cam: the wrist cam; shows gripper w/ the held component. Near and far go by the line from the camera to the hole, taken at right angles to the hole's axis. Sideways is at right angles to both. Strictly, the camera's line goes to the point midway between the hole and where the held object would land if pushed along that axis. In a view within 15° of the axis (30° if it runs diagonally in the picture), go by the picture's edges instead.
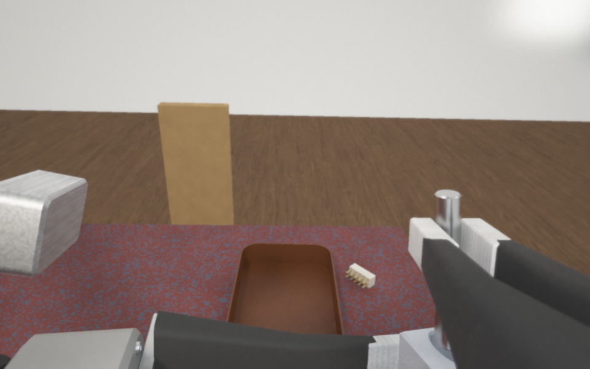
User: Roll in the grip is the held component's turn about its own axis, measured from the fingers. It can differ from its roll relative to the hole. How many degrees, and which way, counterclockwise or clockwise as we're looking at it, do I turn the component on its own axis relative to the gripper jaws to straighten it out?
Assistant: 14 degrees counterclockwise

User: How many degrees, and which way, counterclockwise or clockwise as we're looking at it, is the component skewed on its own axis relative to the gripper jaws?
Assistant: 14 degrees clockwise

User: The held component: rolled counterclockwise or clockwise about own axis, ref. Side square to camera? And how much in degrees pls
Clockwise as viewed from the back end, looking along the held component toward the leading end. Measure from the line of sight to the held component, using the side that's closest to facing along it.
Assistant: 5° counterclockwise

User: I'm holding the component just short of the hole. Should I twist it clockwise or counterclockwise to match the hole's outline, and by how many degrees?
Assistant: Counterclockwise, 28 degrees.

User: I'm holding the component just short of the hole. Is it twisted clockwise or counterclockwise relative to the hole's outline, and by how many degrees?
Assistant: Clockwise, 28 degrees.

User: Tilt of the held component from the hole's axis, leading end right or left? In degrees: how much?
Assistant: 2° right

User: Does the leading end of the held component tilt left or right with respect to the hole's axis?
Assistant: right

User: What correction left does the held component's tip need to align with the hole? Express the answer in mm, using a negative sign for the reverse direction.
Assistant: -1.9

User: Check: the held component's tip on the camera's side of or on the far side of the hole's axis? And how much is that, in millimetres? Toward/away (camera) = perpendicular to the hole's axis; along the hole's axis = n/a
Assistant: 3.3 mm to the far side

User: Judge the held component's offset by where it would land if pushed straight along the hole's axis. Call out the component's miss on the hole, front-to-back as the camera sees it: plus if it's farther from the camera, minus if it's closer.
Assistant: +3.3 mm

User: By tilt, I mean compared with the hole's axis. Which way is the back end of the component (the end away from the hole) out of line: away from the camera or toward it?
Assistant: Away from the camera

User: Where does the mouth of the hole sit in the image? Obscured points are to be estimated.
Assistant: [451, 347]

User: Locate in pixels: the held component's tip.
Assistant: [446, 337]

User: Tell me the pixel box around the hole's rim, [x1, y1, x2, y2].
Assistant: [430, 331, 474, 365]

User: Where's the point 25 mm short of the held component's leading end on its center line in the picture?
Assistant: [447, 278]

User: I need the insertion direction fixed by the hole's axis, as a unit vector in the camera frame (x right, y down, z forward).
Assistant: [0.01, 0.99, 0.17]

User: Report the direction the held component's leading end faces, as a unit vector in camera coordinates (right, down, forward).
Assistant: [0.03, 0.99, 0.11]

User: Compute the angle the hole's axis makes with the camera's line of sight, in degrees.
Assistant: 60

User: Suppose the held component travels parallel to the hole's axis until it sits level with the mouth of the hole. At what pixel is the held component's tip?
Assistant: [446, 342]
